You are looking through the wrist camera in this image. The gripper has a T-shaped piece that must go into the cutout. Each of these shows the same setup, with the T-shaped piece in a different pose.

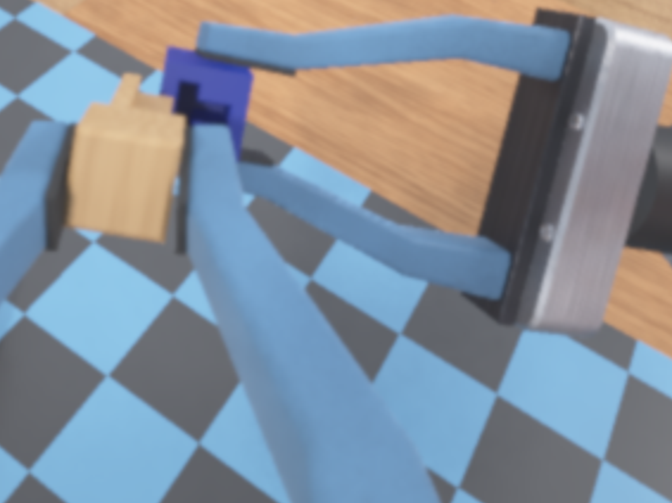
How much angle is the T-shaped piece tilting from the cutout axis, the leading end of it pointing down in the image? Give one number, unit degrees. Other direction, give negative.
-2

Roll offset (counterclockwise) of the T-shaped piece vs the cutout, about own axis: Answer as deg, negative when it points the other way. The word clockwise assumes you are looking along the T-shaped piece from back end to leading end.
0

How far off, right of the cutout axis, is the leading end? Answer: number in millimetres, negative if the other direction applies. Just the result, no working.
-14

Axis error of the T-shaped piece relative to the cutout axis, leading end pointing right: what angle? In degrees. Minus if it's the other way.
1
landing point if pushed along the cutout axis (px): [146, 100]

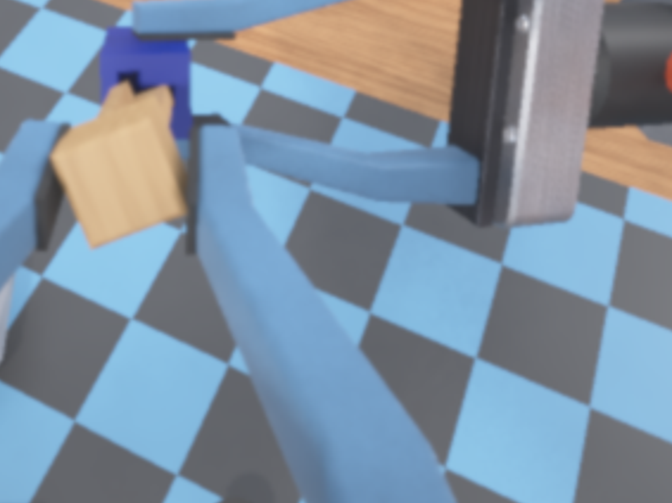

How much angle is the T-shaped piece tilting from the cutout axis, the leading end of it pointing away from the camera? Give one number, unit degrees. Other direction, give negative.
4

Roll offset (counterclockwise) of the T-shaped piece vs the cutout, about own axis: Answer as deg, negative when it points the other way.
20

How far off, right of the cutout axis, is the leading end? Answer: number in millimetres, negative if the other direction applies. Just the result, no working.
0

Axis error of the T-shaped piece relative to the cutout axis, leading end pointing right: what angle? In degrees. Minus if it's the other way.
3
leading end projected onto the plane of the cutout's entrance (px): [145, 98]

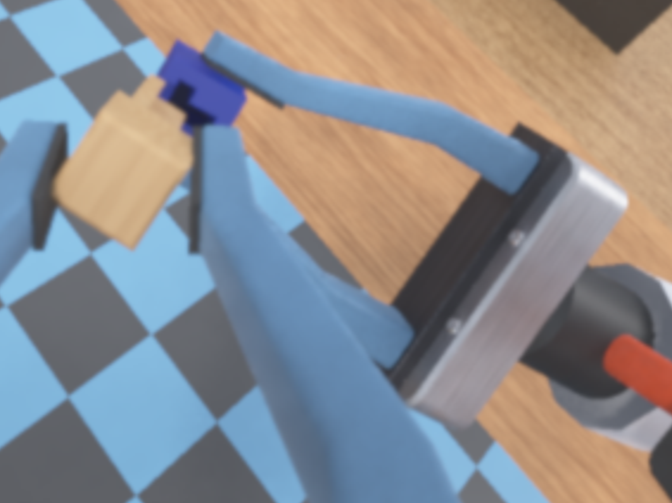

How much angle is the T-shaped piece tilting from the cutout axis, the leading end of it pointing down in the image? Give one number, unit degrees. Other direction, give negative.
2

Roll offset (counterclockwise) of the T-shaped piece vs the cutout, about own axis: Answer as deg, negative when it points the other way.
-3

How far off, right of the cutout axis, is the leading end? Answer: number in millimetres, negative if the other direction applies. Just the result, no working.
-7

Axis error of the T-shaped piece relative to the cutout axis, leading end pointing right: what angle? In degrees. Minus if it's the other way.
3
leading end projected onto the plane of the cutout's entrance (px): [161, 97]

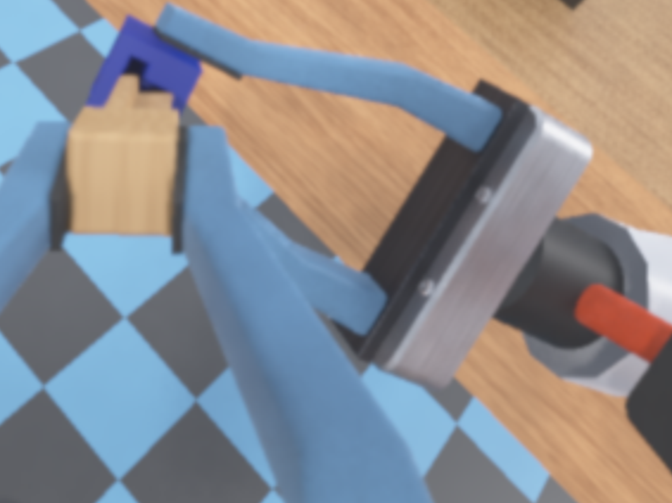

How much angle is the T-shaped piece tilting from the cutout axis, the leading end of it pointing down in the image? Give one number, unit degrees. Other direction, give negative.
1

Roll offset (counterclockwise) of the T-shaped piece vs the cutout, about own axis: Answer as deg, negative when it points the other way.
25

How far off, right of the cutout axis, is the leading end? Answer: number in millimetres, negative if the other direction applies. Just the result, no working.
1

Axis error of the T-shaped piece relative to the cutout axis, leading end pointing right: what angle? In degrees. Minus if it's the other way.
3
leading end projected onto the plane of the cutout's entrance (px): [146, 96]

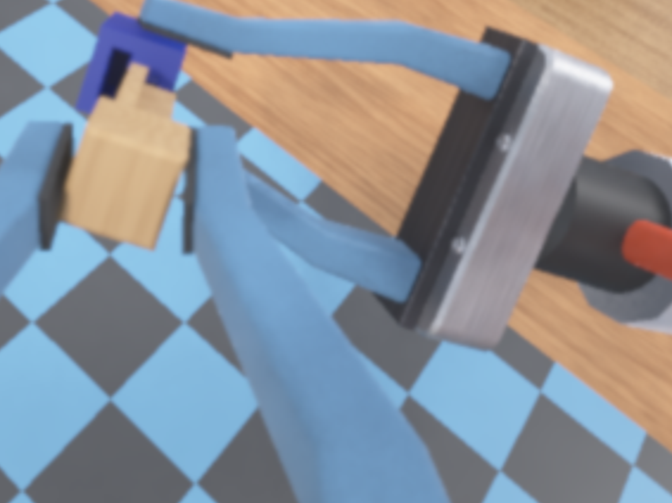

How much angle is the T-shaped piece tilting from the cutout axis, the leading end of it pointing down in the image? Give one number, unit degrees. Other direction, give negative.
-2

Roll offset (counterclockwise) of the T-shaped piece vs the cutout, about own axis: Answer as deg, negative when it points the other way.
-1

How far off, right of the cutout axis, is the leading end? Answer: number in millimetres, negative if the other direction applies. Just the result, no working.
5

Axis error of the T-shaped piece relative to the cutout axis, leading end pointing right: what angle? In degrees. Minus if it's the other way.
1
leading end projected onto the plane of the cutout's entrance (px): [150, 89]

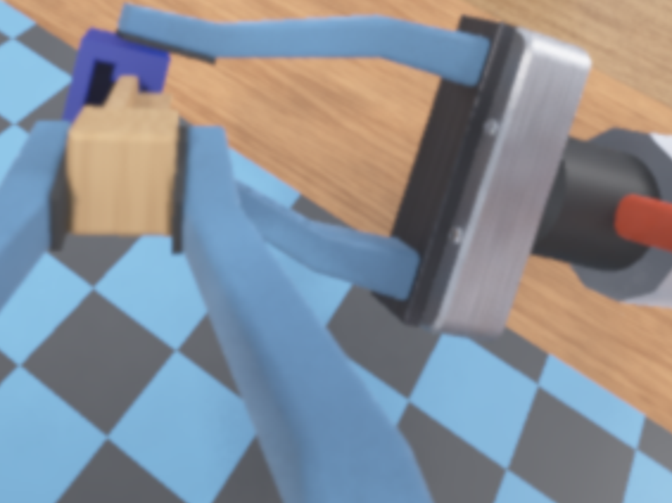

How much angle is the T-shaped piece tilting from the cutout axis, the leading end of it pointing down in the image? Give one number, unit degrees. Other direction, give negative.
-3

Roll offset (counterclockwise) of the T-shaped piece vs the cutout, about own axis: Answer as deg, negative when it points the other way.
12

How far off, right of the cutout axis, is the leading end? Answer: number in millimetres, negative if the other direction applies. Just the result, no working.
8

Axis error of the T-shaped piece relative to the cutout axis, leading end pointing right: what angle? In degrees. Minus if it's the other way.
4
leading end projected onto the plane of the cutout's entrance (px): [146, 100]

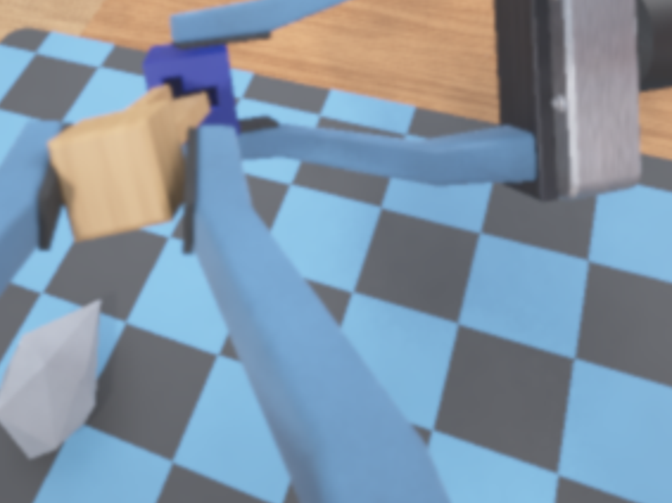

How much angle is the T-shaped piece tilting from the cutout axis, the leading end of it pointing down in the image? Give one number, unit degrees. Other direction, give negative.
1

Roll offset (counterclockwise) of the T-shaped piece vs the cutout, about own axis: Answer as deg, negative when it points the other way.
6

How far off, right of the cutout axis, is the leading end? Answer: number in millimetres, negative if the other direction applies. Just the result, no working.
-2

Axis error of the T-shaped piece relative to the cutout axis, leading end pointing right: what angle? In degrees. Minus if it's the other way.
10
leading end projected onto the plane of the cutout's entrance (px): [184, 97]

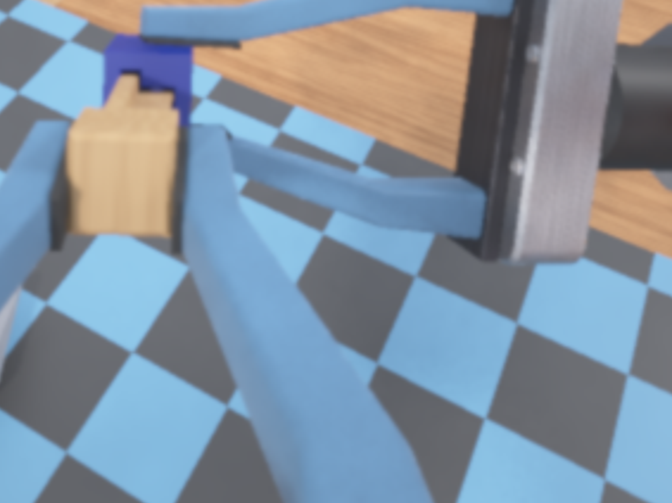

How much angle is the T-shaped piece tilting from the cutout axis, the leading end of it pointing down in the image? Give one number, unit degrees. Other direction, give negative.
0

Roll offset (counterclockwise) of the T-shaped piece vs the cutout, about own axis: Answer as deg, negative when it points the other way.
0

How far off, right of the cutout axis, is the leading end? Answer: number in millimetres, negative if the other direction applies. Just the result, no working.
0

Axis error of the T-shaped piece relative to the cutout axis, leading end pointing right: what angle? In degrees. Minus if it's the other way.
0
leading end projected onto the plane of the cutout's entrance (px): [147, 97]
